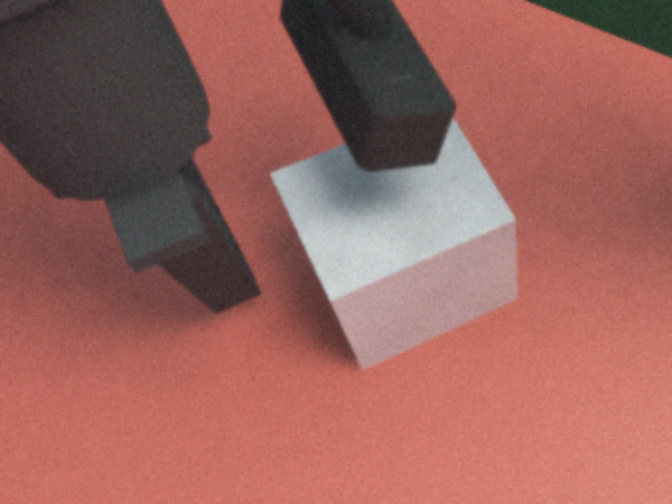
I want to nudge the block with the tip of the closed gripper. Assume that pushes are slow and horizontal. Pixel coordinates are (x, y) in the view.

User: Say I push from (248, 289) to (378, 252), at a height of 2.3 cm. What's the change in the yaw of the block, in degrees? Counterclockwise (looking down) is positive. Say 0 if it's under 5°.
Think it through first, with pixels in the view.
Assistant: In the view, it goes mostly right.
The center of mass is at (402, 240). Projected to the push's height, it's at (404, 246).
The push's line passes through the center of mass.
Pushing right, through the center of mass, slides it with almost no turn.
Answer: 0
